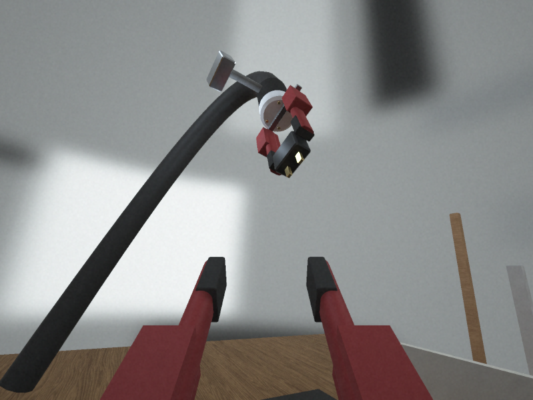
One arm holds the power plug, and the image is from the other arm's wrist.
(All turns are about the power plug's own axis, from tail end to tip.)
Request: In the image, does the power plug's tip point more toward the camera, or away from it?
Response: toward
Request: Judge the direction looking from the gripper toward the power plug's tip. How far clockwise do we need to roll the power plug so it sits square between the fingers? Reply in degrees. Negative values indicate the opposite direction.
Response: 0
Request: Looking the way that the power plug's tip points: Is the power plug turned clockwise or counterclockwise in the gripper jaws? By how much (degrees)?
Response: 0°
